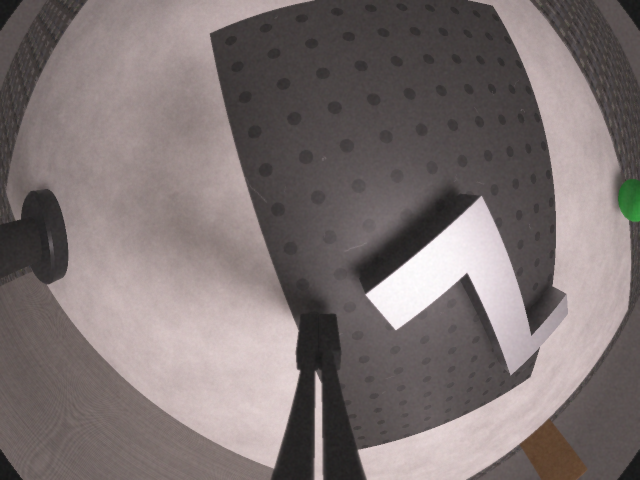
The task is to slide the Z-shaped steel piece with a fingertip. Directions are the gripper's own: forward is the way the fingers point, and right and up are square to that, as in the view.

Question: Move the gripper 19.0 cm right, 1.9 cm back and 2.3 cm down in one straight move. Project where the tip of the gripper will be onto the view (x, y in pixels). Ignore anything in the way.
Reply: (556, 330)

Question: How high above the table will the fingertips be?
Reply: 2.8 cm

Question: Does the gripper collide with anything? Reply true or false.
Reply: true
